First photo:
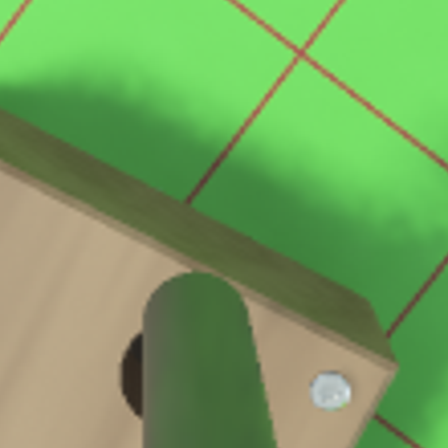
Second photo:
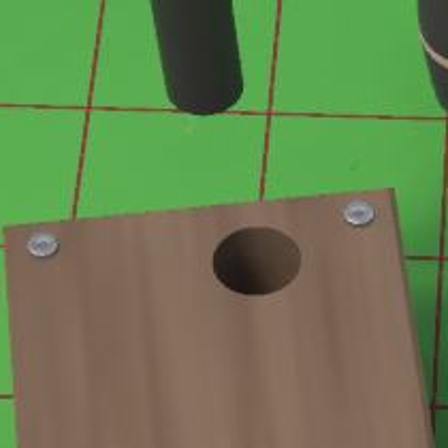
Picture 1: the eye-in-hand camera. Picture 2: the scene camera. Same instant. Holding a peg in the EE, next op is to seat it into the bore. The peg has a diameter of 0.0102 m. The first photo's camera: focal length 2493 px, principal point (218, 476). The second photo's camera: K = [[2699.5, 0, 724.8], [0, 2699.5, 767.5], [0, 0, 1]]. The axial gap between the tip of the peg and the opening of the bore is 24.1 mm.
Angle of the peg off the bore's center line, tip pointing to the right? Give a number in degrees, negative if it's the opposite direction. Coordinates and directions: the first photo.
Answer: 0
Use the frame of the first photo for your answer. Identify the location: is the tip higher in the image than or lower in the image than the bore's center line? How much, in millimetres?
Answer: higher, 10.3 mm
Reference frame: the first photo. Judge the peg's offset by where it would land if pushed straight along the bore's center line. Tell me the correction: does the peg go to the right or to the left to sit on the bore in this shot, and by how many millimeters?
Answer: To the left, 1.4 millimeters
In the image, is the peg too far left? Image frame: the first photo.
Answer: No
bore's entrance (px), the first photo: (177, 375)
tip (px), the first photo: (195, 324)
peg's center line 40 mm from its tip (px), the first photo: (206, 427)
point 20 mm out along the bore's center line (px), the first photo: (180, 421)
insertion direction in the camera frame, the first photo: [-0.03, -0.26, 0.97]
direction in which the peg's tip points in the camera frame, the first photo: [-0.03, -0.26, 0.97]
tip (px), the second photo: (204, 86)
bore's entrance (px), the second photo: (256, 261)
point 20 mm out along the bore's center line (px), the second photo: (242, 161)
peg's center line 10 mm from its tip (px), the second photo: (195, 31)
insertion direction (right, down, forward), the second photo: [-0.06, 0.48, 0.87]
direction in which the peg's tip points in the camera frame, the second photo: [-0.06, 0.48, 0.87]
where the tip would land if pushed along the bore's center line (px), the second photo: (224, 209)
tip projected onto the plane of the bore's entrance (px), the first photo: (190, 277)
